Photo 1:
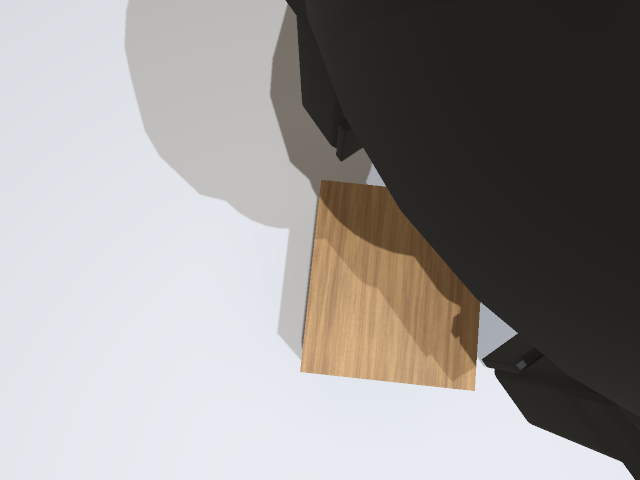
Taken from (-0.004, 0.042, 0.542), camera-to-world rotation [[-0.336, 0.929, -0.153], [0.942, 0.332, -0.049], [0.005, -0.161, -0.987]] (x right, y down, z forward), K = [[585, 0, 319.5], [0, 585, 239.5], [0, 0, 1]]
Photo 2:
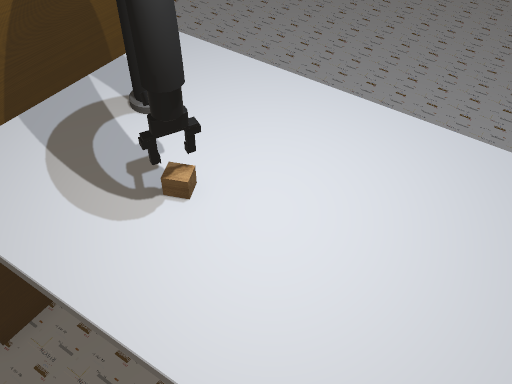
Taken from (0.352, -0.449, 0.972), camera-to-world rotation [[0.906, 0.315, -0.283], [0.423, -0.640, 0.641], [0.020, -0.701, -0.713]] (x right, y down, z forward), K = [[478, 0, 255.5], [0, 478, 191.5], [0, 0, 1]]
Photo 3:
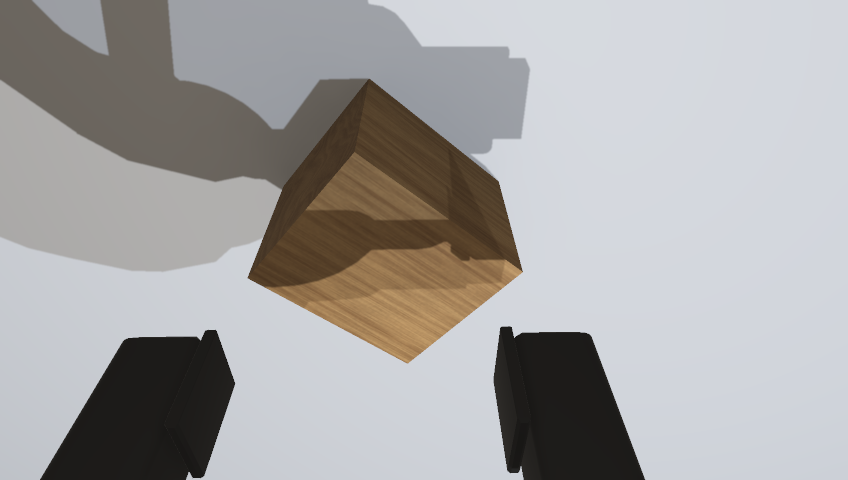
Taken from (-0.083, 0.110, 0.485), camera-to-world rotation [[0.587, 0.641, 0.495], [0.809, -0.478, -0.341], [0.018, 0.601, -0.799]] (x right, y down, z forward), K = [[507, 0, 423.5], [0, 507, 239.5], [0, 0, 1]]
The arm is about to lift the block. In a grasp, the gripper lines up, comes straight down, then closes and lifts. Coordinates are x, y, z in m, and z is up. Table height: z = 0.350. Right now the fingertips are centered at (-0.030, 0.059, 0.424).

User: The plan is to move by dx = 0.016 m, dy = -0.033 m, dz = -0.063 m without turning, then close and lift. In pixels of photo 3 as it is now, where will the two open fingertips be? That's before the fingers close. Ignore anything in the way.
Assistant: (255, 270) and (408, 268)

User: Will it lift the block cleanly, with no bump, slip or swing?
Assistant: No.

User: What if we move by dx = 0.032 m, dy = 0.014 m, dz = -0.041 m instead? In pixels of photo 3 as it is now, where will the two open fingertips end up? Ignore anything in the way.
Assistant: (401, 279) and (582, 277)

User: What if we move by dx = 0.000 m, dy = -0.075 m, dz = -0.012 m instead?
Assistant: (38, 438) and (234, 435)

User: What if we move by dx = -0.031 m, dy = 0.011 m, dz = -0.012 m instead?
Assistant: (145, 172) and (447, 170)
